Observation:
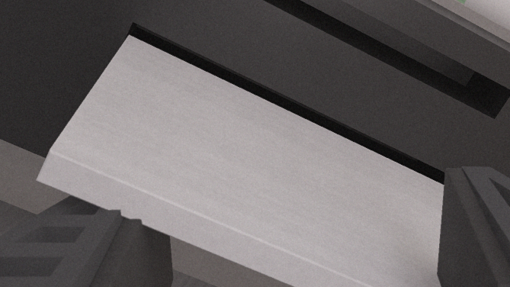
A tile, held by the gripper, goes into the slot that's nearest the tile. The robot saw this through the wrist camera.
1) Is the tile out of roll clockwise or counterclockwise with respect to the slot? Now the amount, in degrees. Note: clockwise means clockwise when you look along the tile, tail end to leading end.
0.0°
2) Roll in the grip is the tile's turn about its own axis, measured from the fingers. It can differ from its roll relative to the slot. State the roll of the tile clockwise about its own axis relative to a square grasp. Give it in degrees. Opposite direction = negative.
28.4
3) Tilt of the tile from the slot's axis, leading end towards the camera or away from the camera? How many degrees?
0.0°
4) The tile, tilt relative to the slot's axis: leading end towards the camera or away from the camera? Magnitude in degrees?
0.0°
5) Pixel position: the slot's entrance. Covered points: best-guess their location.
x=296, y=118
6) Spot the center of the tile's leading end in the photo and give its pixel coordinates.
x=291, y=123
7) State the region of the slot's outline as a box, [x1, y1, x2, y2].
[118, 21, 455, 203]
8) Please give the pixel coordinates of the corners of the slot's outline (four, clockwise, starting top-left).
x=132, y=21, x=455, y=177, x=438, y=203, x=118, y=53
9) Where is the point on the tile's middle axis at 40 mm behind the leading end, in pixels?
x=306, y=248
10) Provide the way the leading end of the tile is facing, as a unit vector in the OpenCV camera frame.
[-0.07, -0.35, 0.93]
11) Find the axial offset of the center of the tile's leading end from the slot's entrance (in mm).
1.4 mm
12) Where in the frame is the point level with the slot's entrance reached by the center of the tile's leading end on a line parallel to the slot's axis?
x=290, y=120
